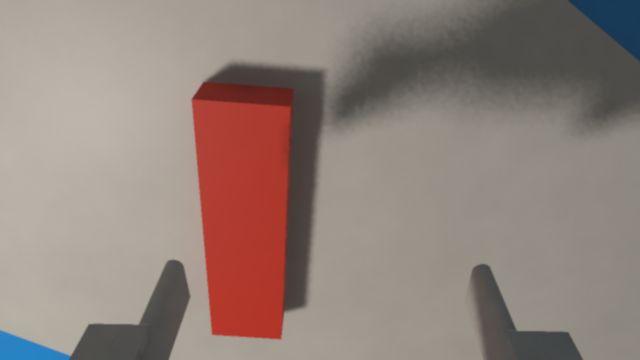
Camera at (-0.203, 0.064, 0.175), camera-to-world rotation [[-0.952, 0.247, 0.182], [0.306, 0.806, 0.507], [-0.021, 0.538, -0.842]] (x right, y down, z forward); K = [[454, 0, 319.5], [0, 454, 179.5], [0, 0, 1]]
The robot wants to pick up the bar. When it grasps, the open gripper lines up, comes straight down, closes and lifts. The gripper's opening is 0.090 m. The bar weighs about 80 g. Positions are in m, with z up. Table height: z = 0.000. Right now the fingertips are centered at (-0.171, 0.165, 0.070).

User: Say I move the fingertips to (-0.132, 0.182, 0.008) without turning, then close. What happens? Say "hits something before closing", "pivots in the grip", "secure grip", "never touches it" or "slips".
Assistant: secure grip

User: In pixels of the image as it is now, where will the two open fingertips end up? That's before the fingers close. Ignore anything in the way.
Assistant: (164, 226) and (355, 229)

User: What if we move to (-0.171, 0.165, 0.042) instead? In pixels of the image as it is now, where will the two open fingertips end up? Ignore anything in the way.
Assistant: (207, 226) and (448, 229)
